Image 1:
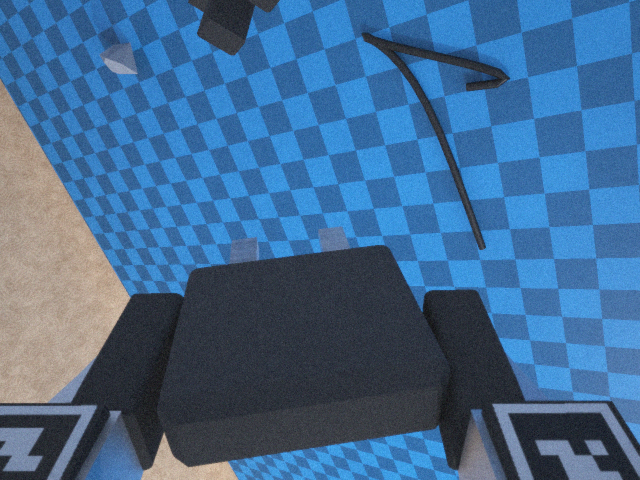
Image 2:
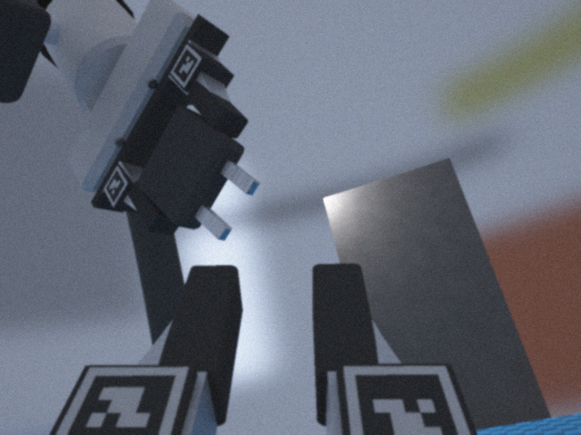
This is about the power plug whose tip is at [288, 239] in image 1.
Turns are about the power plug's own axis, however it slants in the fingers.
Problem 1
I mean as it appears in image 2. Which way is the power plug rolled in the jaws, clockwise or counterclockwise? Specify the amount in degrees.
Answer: clockwise, 3.1°
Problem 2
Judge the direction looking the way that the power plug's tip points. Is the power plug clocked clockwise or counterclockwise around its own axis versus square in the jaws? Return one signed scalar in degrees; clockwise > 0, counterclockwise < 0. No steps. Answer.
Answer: -3.1
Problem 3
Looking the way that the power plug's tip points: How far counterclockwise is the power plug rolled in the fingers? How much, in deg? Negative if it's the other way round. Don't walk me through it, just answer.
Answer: 3.1
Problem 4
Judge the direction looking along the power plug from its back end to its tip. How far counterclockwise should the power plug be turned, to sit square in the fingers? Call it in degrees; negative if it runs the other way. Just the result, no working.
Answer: -3.1
